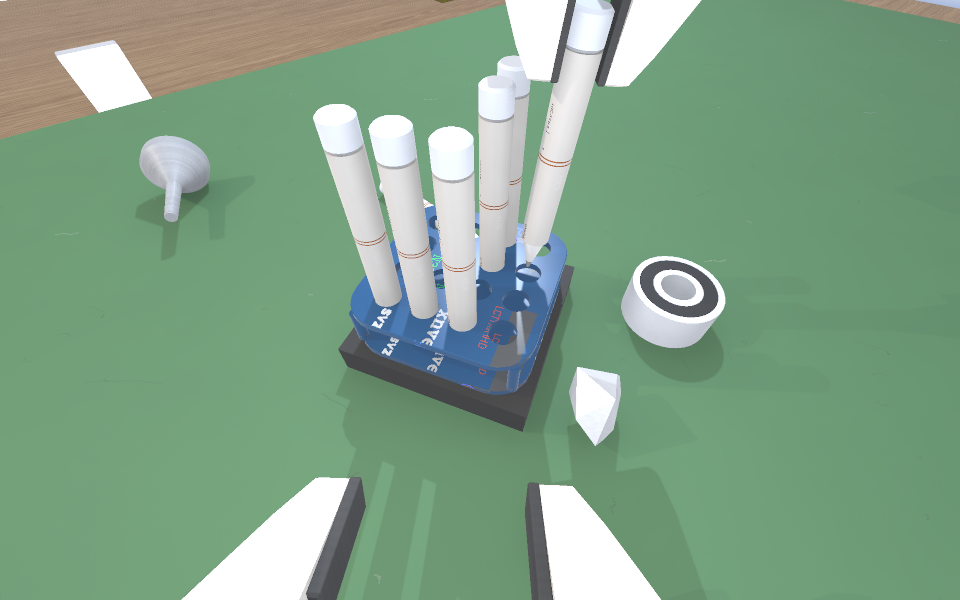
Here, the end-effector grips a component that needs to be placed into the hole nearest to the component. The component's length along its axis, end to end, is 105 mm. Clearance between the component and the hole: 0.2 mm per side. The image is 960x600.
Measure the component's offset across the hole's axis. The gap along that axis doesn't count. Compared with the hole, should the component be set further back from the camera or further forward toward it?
Further forward
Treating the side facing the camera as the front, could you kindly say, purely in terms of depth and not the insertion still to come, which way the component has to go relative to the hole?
Toward the front
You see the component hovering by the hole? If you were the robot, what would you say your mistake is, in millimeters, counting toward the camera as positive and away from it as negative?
-3.7 mm
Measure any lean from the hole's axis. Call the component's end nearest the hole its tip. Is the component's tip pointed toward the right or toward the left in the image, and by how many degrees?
Toward the left, 5°
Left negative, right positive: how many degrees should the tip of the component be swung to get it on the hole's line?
5°
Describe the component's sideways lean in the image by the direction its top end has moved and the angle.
Right, 5°
